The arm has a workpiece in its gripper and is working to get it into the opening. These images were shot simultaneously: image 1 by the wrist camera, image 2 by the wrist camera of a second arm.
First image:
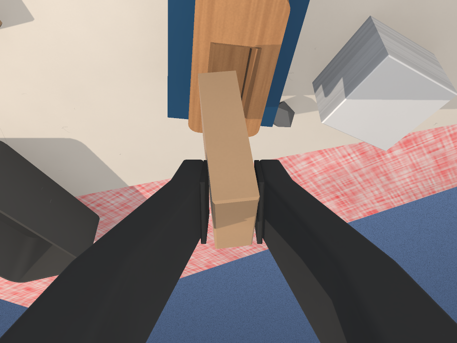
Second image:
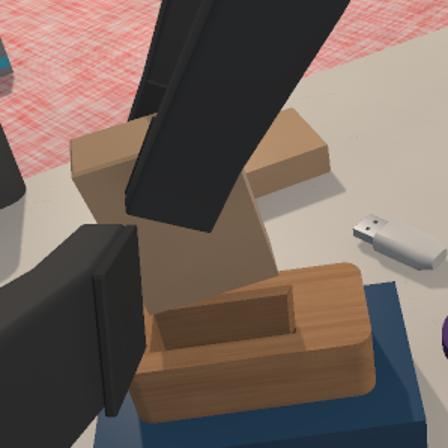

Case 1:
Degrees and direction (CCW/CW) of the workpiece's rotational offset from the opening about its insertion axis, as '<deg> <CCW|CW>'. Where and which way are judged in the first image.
7 CCW
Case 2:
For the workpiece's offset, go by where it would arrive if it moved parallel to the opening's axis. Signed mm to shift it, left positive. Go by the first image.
-5 mm
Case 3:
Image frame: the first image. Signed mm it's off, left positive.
5 mm
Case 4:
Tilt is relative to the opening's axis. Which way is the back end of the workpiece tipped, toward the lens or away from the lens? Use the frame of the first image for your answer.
Away from the lens
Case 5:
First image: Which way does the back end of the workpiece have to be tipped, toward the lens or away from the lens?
Toward the lens
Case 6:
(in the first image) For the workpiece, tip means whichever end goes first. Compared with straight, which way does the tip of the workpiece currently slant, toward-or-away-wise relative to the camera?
Toward the camera
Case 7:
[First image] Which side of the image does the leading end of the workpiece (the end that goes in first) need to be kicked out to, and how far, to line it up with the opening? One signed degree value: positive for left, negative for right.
-7°
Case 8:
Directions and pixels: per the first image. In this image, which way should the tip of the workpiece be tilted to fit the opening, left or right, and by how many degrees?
Right, 7 degrees
